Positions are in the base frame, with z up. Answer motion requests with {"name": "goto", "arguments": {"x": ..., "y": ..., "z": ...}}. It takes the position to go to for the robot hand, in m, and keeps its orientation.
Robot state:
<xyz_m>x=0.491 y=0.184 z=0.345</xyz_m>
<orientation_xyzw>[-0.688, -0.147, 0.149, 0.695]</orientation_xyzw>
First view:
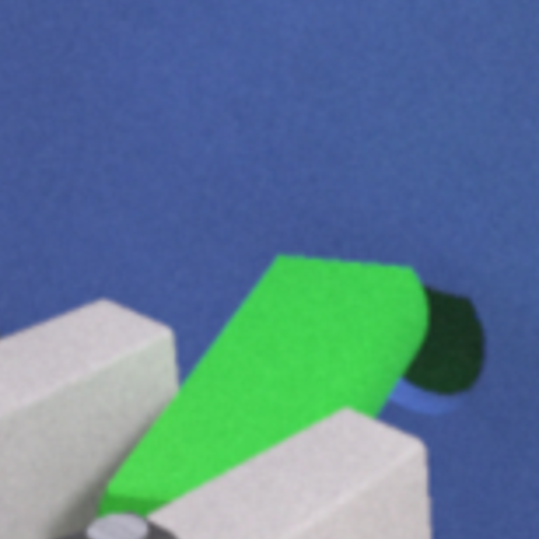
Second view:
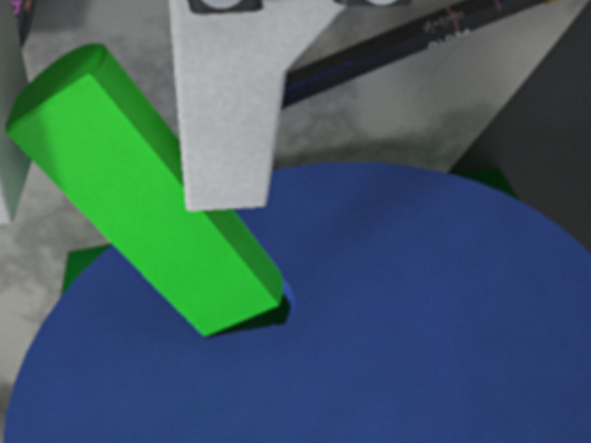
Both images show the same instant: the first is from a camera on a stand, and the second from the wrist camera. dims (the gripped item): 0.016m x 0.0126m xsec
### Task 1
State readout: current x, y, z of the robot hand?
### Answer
x=0.491 y=0.184 z=0.345
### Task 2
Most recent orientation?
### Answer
[-0.688, -0.147, 0.149, 0.695]
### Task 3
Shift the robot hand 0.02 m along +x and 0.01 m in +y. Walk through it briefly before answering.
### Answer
Now at x=0.491 y=0.184 z=0.345
Move by x=0.020 y=0.010 z=0.000
x: 0.491 + 0.020 = 0.511
y: 0.184 + 0.010 = 0.194
z: 0.345 + 0.000 = 0.345
Answer: {"name": "goto", "arguments": {"x": 0.511, "y": 0.194, "z": 0.345}}
